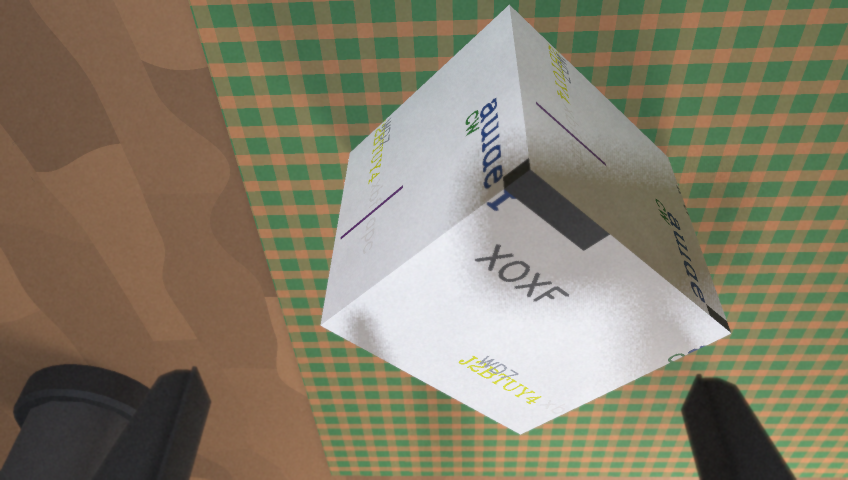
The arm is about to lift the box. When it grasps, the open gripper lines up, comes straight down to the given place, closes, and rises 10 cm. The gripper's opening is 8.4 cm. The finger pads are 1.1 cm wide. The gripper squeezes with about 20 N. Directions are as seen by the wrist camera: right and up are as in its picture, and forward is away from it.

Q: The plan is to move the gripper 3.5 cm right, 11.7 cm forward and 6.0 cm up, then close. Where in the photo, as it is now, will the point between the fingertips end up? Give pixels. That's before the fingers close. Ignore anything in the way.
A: [535, 139]

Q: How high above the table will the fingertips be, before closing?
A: 5.0 cm

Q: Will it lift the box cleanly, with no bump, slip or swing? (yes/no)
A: no
